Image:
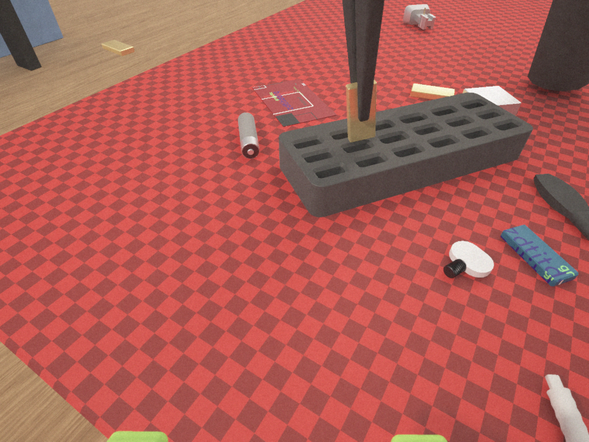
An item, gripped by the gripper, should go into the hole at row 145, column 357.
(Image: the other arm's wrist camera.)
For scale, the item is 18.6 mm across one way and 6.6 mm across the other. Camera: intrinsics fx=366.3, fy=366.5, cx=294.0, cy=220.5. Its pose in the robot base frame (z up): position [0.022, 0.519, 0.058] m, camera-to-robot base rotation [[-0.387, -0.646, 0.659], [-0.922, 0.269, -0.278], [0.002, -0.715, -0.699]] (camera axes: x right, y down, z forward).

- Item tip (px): (361, 137)
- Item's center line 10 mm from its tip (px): (361, 125)
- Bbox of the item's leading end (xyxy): [348, 132, 374, 142]
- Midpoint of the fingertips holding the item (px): (361, 115)
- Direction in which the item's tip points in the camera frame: [0.14, 0.66, 0.74]
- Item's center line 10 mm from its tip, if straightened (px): (363, 125)

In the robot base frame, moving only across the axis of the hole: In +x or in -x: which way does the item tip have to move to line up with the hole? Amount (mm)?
-x, 4.2 mm

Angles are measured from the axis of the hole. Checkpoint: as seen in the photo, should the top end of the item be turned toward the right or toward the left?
right

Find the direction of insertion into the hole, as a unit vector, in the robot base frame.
[0.00, 0.00, -1.00]

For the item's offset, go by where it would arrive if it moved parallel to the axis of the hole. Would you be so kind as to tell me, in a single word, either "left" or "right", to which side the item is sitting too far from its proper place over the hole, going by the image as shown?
right

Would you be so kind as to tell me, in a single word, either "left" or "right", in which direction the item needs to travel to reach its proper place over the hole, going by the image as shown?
left

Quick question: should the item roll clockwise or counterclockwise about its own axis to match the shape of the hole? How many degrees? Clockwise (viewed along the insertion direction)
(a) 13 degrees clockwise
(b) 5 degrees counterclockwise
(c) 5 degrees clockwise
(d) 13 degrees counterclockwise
d

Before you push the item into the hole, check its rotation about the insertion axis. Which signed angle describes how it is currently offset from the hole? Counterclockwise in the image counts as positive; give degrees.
-13°

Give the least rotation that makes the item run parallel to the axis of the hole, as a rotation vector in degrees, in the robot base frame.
[9, 1, 0]

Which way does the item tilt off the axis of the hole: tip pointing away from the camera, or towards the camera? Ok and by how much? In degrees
Away, 6 degrees

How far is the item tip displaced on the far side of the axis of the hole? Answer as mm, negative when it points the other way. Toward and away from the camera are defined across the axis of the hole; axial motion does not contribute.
+6.4

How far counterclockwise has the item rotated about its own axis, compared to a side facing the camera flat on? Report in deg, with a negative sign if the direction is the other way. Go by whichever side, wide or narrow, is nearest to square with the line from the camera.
+17

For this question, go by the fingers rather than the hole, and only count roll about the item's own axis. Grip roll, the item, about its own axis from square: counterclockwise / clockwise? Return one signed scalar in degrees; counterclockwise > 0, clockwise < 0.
0
